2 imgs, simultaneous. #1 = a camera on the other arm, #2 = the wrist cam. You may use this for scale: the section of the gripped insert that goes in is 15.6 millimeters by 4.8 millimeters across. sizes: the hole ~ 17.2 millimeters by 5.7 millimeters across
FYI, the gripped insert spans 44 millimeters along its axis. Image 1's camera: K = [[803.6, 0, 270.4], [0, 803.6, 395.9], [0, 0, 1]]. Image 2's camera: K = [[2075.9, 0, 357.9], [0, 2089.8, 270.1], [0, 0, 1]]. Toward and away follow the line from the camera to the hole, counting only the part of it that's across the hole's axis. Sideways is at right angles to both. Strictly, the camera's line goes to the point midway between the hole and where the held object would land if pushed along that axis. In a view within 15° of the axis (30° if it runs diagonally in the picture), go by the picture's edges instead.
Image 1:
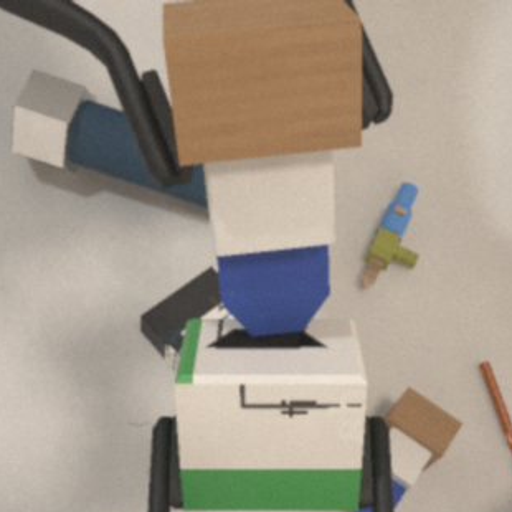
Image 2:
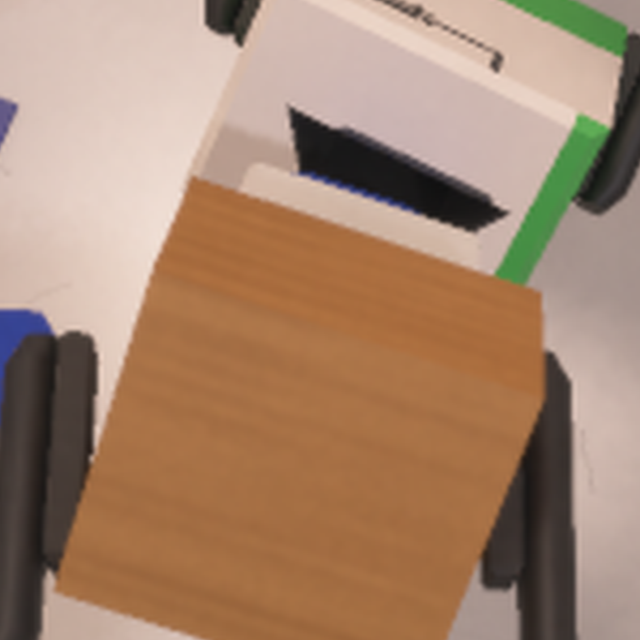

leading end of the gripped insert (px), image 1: [277, 329]
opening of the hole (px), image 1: [266, 337]
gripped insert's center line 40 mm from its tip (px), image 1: [256, 47]
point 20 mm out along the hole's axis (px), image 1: [266, 207]
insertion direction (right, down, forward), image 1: [0.00, 0.85, 0.52]
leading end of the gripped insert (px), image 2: [354, 204]
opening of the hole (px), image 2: [382, 194]
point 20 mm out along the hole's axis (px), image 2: [333, 316]
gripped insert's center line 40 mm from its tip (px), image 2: [298, 462]
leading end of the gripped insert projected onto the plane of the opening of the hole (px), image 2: [355, 200]
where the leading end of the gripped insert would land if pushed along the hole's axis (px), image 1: [277, 333]

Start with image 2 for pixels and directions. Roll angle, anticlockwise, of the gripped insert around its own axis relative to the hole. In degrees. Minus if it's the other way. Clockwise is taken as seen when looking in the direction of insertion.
6

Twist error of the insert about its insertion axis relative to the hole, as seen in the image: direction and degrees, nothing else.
counterclockwise 6°

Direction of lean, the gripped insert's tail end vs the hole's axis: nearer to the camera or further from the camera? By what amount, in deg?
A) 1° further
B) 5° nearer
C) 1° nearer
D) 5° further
B

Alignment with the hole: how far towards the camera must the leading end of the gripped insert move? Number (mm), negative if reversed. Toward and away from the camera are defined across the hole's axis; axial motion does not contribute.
1.3

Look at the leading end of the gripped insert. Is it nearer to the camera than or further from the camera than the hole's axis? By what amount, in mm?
further, 1.3 mm

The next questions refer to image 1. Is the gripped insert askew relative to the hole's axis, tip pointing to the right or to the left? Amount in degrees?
right, 4°

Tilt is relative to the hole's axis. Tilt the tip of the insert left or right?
Left
